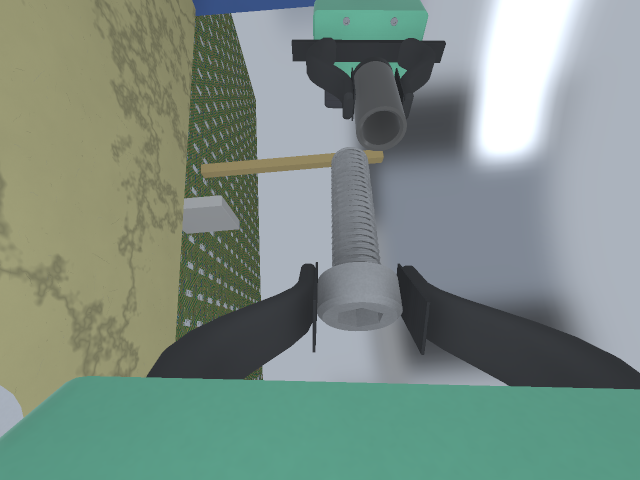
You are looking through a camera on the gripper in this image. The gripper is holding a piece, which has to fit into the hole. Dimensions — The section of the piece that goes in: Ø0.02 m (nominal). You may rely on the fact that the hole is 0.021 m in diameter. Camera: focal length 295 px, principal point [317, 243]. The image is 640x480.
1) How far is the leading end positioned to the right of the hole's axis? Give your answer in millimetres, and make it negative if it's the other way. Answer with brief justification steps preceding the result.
Leading end at [349, 161], hole at [381, 130]
Gap along the axis ≈ 18.2 mm
Pushed straight in, it lands at [348, 141]
Its miss has a component of 34.2 px left
Scale that way ≈ 1.81 px/mm
Offset = 34.2 / 1.81 = 18.9 mm
Answer: -18.9
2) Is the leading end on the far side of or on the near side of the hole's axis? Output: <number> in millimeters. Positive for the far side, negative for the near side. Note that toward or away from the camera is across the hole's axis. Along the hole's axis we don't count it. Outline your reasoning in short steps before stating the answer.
Leading end at [349, 161], hole at [381, 130]
Gap along the axis ≈ 18.2 mm
Pushed straight in, it lands at [348, 141]
Its miss has a component of 4.6 px to the far side
Scale that way ≈ 1.54 px/mm
Offset = 4.6 / 1.54 = 3.0 mm
Answer: 3.0
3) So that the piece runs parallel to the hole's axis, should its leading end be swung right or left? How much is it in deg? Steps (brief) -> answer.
Leading end at [349, 161]
50 mm back along its center line: [354, 234]
If it were straight, that would be at [354, 234]
The difference has a component of 0.0 px right
At about 2.29 px/mm, that's 0.0 / 2.29 = 0.0 mm
Its back end leans asin(0.0 / 50) = 0° that way
Answer: 0°
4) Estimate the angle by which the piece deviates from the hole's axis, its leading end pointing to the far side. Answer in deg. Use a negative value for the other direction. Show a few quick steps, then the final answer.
If it were straight, the piece would be seen about 38° from end-on
It's seen about 38° from end-on
Its back end leans 38 - 38 = 0°
Answer: 0
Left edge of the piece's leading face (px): [332, 164]
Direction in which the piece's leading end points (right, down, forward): [0.02, -0.81, 0.59]
